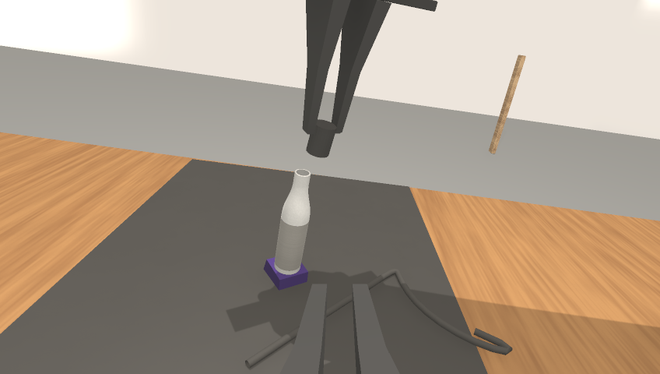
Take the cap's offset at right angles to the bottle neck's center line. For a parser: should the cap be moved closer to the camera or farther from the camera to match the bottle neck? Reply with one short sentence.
It should be moved farther from the camera.

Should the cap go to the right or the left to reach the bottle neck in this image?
The left

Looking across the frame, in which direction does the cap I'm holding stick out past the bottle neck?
To the right.

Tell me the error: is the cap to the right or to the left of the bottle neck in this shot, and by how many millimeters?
To the right, 8 millimeters

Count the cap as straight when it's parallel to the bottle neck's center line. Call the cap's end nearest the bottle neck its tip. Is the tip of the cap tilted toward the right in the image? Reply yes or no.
no

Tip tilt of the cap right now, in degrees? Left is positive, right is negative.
+5°

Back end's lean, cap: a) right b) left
a
